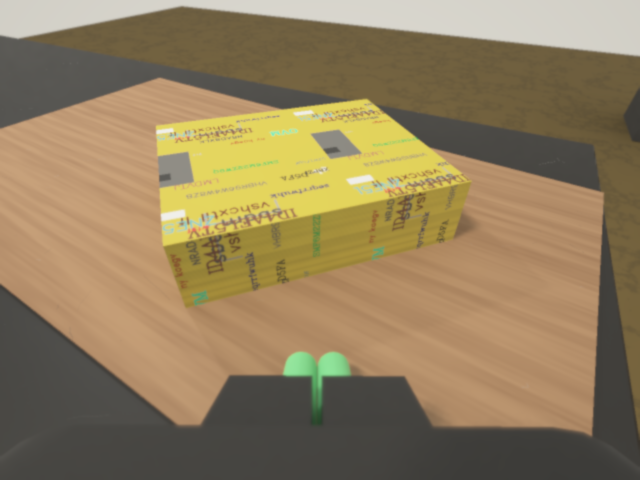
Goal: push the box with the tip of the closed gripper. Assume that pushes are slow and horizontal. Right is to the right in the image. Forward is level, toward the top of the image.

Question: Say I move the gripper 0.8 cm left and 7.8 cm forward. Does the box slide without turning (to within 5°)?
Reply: Yes

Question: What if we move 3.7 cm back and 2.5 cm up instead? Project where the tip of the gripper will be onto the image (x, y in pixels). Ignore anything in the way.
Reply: (316, 473)
